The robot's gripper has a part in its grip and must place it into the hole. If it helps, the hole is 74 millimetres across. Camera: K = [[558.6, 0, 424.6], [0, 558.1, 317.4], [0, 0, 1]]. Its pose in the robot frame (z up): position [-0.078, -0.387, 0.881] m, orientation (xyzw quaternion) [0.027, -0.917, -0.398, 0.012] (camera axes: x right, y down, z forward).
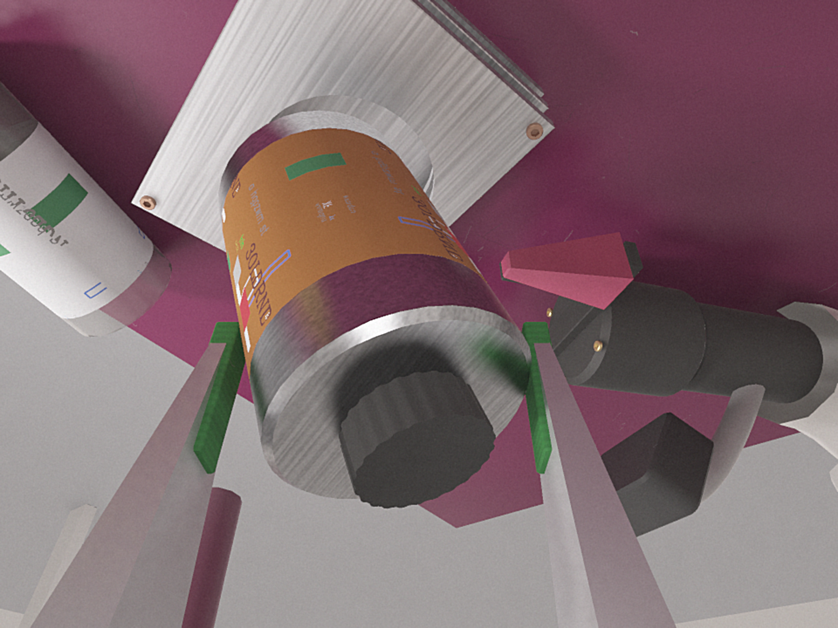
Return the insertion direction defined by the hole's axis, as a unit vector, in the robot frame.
[0.00, 0.00, -1.00]
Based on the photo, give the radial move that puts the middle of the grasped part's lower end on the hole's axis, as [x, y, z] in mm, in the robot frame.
[-5.5, 16.5, 0.0]
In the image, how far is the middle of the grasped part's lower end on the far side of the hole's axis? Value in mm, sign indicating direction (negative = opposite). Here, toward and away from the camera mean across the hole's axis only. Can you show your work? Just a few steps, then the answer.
Leading end at (316, 200), hole at (344, 182)
Gap along the axis ≈ 36.5 mm
Pushed straight in, it lands at (328, 145)
Its miss has a component of 32.1 px closer to the camera
Scale that way ≈ 2.15 px/mm
Offset = 32.1 / 2.15 = 14.9 mm
=> -14.9
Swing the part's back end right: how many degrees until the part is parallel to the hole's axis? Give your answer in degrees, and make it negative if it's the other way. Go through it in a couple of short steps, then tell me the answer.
Leading end at (316, 200)
50 mm back along its center line: (353, 288)
If it were straight, that would be at (292, 302)
The difference has a component of 56.4 px right
At about 3.57 px/mm, that's 56.4 / 3.57 = 15.8 mm
Its back end leans asin(15.8 / 50) = 18° that way, so its leading end points left
=> -18
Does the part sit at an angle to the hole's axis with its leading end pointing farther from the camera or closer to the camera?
Farther
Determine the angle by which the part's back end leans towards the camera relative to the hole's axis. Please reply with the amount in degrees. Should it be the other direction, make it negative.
9
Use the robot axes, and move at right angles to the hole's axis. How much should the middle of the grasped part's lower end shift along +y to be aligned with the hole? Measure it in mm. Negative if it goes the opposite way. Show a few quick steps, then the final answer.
Move right ≈ 9.0 mm, along [-0.97, 0.22, 0.00]
Move farther from the camera ≈ 14.9 mm, along [0.22, 0.97, 0.00]
y: 9.0 × 0.22 + 14.9 × 0.97 = 16.4 mm
=> 16.4
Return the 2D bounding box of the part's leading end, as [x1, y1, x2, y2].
[224, 115, 398, 270]
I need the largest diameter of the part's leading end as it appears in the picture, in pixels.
176
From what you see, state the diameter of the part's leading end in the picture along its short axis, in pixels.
153
